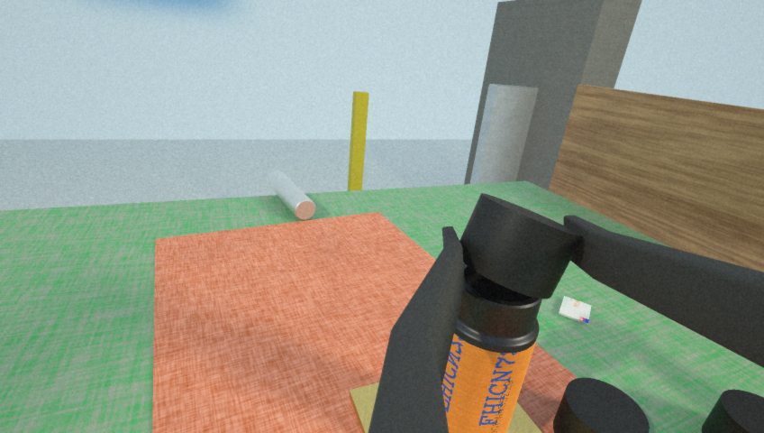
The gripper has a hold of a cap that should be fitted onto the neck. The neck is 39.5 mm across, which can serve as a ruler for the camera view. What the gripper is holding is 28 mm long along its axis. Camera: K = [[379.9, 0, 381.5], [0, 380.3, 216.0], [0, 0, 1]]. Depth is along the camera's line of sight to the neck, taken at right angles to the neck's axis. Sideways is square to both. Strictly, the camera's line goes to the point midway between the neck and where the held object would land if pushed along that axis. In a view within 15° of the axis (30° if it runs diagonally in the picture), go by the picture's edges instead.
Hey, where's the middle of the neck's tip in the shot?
(498, 280)
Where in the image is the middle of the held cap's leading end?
(501, 271)
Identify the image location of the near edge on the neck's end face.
(493, 302)
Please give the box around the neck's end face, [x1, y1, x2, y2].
[457, 259, 541, 305]
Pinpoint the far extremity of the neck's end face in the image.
(503, 262)
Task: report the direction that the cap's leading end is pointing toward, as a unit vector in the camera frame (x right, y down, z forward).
[-0.36, 0.91, 0.22]
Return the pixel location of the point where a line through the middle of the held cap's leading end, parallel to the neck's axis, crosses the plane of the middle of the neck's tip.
(497, 289)
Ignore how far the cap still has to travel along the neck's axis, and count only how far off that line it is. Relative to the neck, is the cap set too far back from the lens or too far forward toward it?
Too far forward toward the lens, 7.9 mm.
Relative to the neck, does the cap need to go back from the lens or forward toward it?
Back from the lens, 7.9 mm.
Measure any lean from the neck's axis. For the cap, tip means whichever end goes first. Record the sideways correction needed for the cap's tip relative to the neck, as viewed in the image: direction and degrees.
Right, 11°
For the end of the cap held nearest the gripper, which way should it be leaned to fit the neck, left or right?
left
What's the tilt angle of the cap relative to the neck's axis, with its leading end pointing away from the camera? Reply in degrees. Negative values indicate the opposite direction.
-15
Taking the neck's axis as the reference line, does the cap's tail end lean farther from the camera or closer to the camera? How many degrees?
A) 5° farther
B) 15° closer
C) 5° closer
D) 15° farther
D
